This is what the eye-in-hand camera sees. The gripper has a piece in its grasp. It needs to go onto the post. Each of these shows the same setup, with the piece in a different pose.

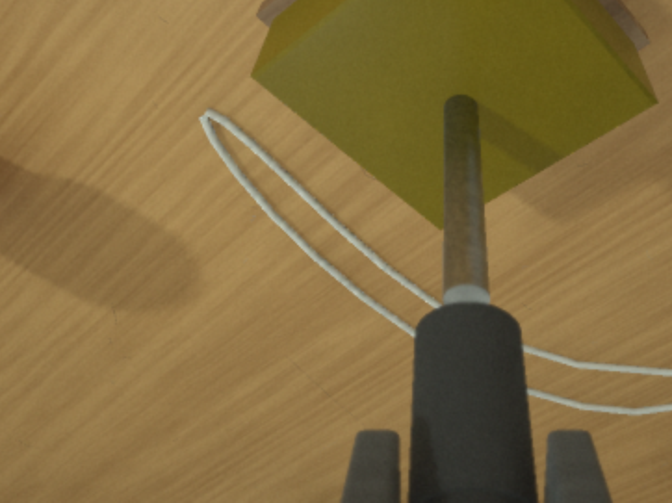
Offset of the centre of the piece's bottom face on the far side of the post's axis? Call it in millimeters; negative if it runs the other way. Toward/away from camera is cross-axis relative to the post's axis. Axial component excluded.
-2.0
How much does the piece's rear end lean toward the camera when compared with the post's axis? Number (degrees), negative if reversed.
0.0
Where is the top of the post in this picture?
(466, 299)
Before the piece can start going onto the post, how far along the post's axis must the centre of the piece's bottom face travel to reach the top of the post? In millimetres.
7.0 mm

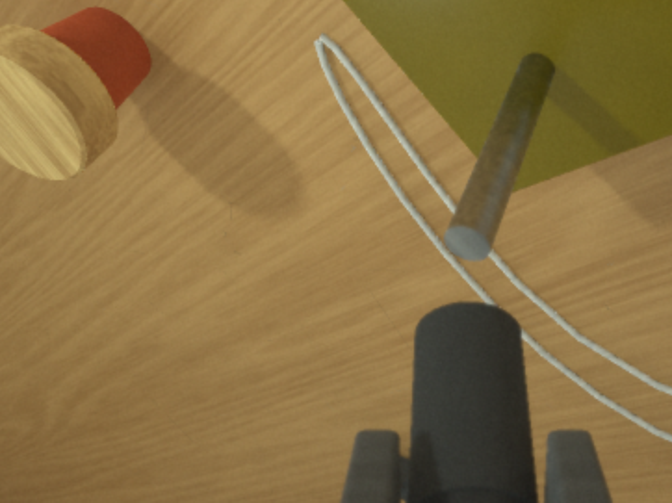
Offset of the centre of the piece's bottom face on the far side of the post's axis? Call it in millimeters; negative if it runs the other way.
6.5
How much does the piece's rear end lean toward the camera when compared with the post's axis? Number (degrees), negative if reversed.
4.8
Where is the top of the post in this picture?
(466, 244)
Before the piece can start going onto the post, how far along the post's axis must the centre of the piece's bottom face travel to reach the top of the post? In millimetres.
9.0 mm
